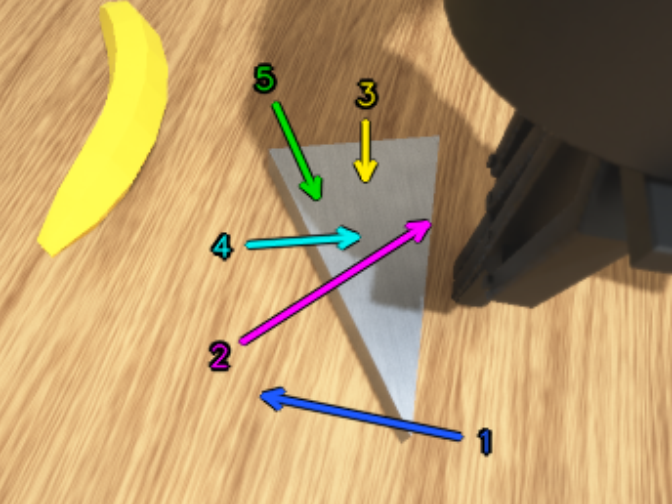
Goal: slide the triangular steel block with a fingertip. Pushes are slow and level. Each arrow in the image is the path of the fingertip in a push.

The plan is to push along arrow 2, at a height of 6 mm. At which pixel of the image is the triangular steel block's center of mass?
[366, 233]

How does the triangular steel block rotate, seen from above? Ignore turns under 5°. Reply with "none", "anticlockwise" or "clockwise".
anticlockwise
